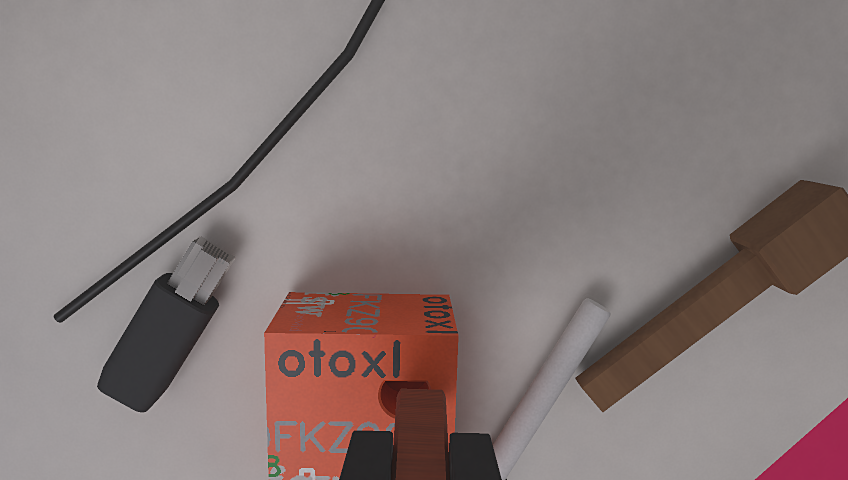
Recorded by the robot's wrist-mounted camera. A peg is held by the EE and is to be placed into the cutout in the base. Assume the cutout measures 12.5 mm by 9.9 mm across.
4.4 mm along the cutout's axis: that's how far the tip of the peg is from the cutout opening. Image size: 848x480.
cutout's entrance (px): [405, 395]
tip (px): [421, 401]
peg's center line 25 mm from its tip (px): [420, 472]
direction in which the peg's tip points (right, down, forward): [0.00, -0.36, 0.93]
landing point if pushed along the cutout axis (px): [420, 393]
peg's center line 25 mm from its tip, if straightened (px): [424, 457]
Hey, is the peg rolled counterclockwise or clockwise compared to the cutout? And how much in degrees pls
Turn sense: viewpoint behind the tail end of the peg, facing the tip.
0 degrees
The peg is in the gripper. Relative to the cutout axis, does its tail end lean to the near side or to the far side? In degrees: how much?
far side, 8 degrees
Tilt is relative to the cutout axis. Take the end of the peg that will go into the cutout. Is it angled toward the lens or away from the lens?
Toward the lens
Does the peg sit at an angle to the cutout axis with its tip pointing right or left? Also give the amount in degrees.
right, 2 degrees
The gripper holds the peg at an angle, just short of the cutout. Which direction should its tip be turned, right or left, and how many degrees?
Left, 2 degrees
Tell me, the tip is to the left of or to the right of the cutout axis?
right
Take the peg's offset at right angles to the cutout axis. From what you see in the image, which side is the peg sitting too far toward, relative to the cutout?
The right
